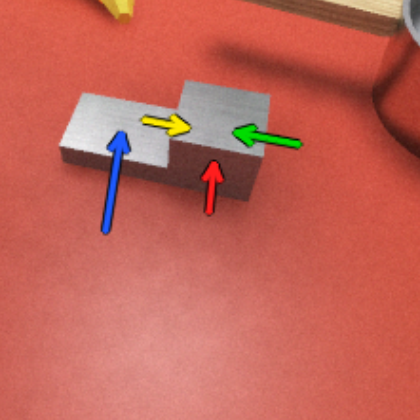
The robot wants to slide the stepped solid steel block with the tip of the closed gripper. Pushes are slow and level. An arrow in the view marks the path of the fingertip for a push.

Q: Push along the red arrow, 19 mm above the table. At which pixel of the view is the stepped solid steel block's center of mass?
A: (182, 139)

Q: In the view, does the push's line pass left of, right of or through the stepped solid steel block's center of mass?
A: Right of it

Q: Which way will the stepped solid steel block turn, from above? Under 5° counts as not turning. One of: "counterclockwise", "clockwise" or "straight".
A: counterclockwise
